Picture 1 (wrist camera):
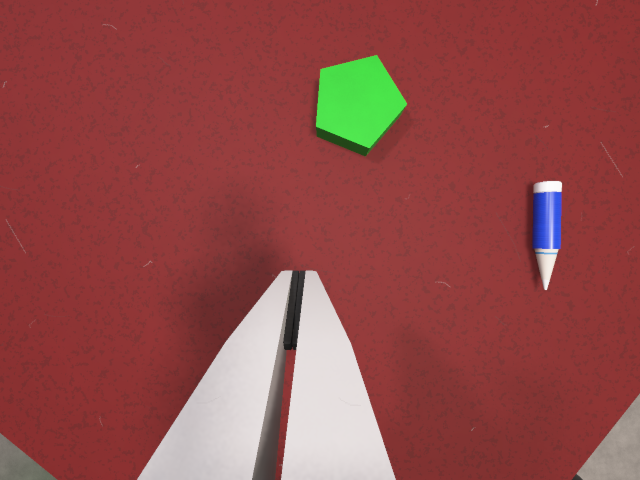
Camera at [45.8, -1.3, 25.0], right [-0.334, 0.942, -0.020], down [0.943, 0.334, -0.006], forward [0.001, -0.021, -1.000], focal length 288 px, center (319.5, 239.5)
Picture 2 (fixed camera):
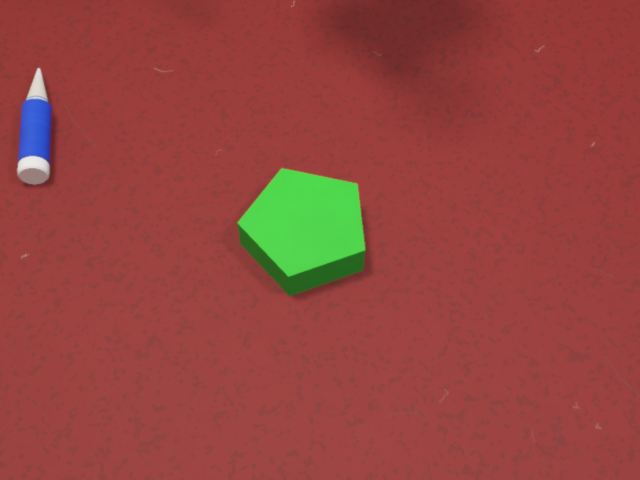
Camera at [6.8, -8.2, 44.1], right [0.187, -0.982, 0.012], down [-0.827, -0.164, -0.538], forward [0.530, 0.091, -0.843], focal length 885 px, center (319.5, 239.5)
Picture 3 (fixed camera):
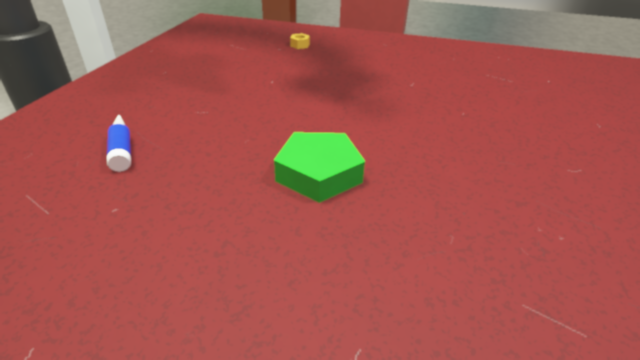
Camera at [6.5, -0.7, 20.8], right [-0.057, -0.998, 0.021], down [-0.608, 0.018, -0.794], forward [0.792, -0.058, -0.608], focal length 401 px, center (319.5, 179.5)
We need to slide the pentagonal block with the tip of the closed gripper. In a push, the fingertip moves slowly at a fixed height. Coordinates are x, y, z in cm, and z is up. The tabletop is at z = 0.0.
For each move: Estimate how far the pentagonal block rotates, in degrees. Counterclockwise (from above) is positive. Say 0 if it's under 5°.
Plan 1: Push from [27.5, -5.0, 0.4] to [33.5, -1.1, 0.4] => -29
